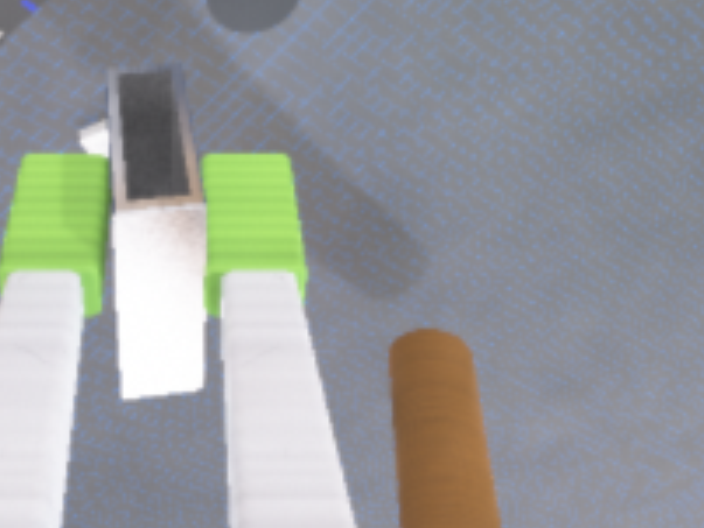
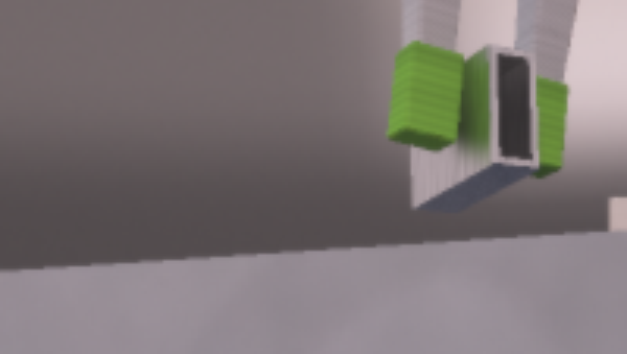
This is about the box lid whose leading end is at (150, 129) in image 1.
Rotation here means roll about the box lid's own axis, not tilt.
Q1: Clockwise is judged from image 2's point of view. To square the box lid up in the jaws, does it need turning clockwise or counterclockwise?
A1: clockwise

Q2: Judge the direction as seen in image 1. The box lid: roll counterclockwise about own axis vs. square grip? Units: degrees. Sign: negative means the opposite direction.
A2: +7
